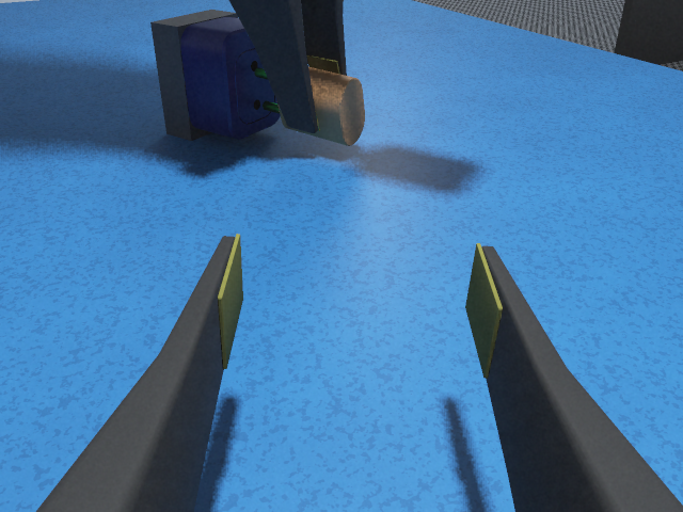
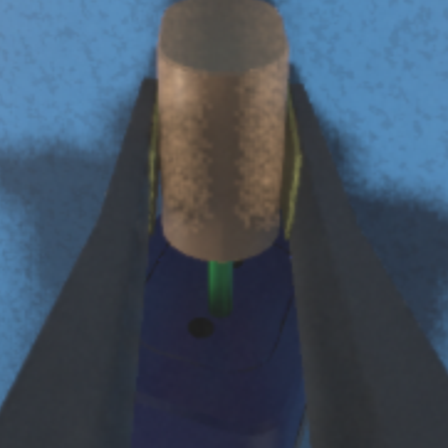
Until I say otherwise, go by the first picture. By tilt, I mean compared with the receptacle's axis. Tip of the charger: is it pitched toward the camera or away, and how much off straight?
Toward, 4.6°
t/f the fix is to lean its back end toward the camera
true
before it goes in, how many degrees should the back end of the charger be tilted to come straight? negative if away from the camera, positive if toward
+4.6°
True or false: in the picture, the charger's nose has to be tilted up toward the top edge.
False
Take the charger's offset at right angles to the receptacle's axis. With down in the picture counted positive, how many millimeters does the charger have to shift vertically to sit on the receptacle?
-1.0 mm
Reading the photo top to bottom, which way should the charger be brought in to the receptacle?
Toward the top
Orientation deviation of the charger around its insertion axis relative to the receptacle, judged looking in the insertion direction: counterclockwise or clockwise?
counterclockwise
